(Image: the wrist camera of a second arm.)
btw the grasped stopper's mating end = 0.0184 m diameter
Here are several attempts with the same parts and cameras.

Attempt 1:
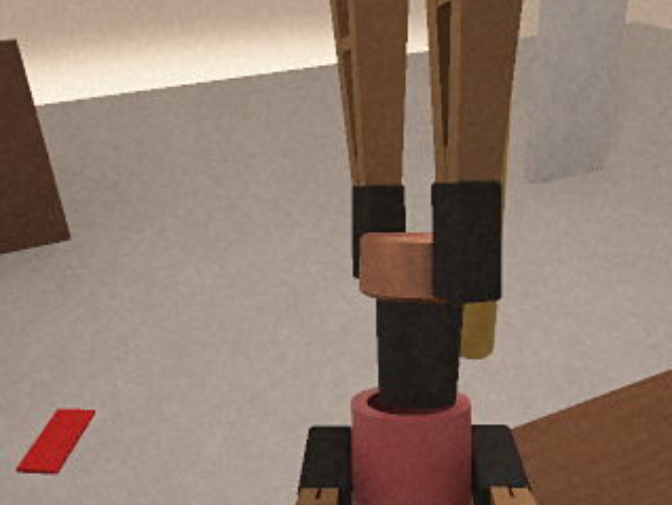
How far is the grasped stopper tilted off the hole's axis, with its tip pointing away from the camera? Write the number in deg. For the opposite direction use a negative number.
-0.9

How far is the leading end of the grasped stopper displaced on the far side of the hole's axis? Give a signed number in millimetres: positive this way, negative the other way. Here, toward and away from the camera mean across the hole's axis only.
2

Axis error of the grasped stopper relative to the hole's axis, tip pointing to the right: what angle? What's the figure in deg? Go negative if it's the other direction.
-1.7

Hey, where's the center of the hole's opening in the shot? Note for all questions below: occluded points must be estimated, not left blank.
[410, 400]

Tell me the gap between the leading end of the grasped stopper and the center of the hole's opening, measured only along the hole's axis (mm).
0

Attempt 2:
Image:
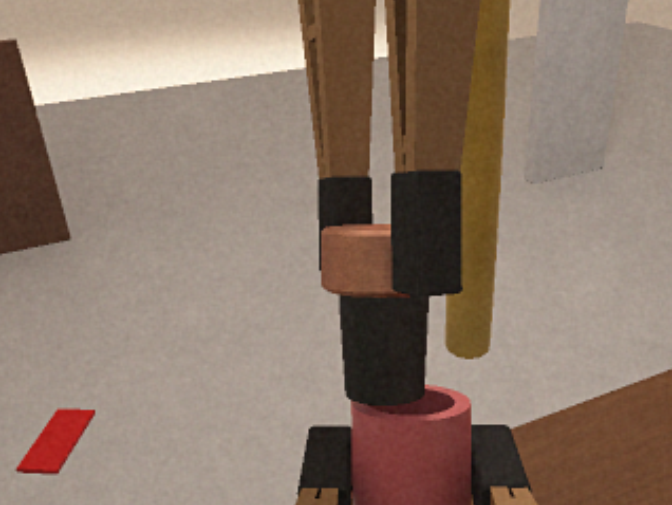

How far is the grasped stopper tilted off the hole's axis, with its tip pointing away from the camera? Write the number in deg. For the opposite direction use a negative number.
0.0

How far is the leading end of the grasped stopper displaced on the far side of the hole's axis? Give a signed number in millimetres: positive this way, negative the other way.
-2

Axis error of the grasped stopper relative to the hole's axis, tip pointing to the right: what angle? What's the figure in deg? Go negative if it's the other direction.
0.0

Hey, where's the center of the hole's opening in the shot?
[410, 400]

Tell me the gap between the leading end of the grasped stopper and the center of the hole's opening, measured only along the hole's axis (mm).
2

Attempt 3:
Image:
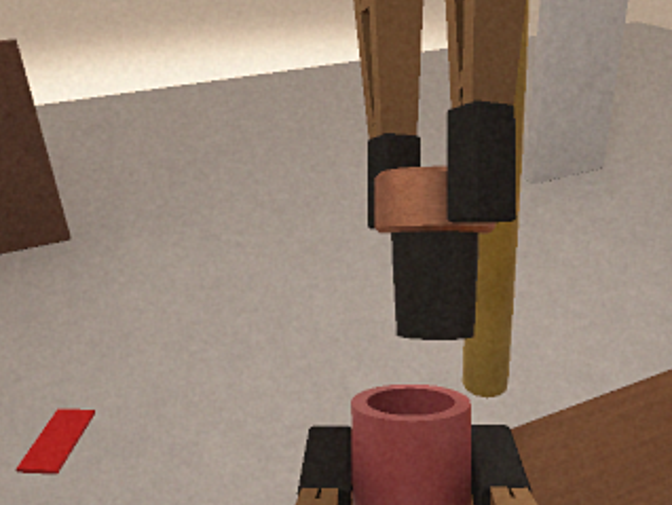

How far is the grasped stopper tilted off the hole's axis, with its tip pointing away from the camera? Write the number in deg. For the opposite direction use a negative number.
-5.3

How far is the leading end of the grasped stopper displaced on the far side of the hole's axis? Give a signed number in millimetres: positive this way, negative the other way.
2

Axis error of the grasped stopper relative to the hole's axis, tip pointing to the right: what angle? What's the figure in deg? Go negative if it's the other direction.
-0.3

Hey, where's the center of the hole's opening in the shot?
[410, 400]

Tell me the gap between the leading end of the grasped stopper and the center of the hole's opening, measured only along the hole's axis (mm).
14

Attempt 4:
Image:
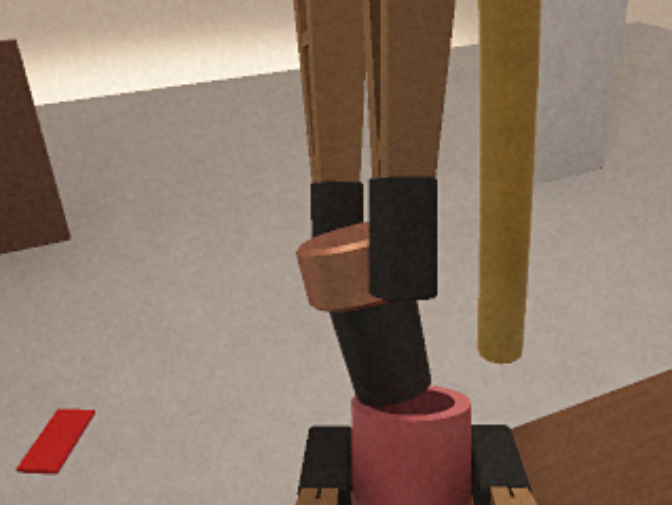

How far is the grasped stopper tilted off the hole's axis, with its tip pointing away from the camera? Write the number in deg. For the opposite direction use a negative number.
6.8

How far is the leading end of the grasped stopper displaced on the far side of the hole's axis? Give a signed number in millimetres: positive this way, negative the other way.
2

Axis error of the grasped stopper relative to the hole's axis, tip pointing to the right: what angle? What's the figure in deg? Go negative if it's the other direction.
12.7

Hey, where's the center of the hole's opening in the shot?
[410, 400]

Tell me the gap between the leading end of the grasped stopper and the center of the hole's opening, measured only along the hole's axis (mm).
2

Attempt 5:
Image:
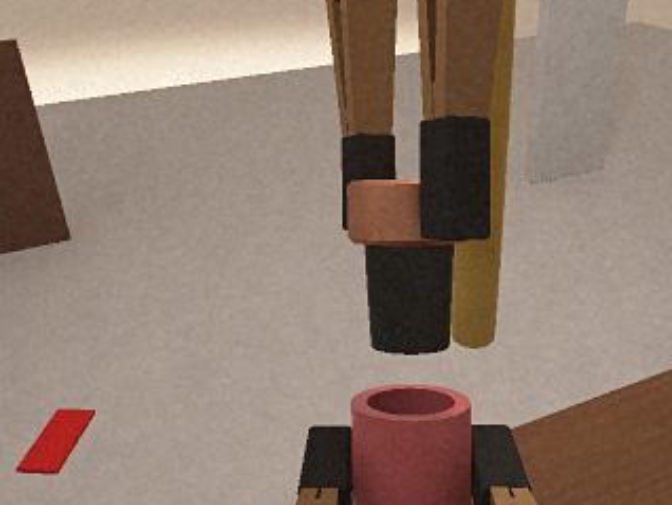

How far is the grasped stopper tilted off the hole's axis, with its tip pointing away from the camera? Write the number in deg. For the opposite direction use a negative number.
0.0

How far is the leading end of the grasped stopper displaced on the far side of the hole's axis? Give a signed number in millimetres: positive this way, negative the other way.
0

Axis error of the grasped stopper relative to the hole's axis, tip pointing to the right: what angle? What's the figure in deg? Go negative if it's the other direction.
0.0

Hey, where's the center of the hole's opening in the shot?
[410, 400]

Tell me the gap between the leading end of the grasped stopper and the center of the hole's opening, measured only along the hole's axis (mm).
12
